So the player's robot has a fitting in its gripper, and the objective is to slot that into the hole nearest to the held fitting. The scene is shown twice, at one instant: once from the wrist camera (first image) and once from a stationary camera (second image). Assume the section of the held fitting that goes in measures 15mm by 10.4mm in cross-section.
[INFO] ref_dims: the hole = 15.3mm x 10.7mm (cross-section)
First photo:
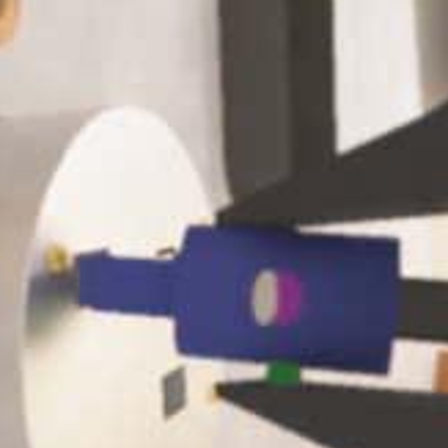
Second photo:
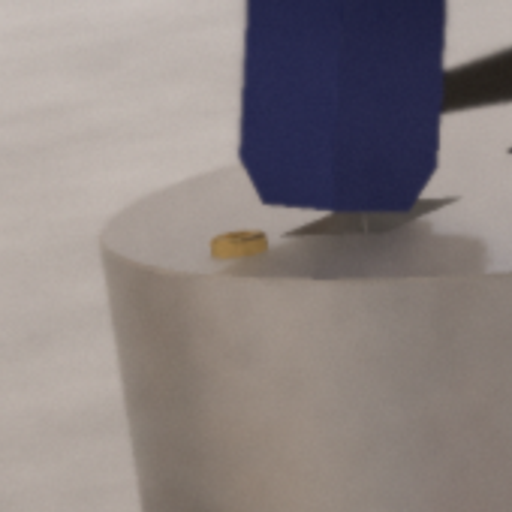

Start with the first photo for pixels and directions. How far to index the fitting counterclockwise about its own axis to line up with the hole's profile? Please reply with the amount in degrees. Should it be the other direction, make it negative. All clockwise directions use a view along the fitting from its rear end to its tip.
+9
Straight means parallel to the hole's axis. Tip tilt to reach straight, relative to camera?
12° away from the camera.
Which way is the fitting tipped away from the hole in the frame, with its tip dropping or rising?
rising
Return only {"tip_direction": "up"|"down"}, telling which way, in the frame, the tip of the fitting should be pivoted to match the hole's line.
{"tip_direction": "down"}
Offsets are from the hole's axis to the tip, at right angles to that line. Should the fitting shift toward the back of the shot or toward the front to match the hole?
Toward the back
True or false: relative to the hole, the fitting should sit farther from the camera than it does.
True
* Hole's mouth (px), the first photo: (93, 277)
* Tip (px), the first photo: (87, 282)
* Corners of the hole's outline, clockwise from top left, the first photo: (72, 253), (109, 246), (113, 299), (76, 311)
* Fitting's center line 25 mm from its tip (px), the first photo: (219, 292)
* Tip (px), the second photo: (336, 208)
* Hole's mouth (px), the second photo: (372, 216)
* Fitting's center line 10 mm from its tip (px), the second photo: (342, 91)
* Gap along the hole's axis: 2.0 mm
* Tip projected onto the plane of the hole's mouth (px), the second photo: (339, 231)
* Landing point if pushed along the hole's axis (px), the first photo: (78, 282)
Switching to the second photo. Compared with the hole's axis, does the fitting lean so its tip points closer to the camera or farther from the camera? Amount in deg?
6° closer
